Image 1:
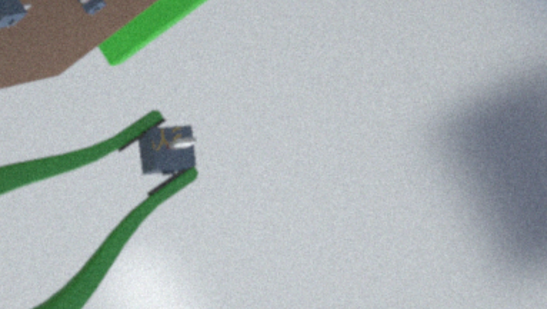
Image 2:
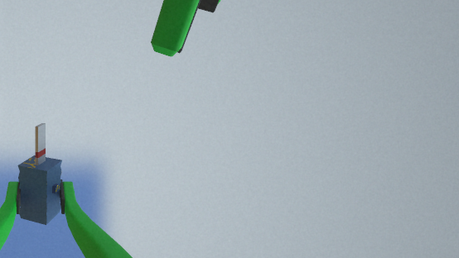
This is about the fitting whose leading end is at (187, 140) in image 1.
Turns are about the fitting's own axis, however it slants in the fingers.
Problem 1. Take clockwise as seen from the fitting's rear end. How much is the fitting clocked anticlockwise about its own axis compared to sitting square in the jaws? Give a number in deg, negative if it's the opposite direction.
+28

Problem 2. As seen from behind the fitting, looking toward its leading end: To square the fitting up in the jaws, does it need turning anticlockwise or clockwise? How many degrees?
28° clockwise
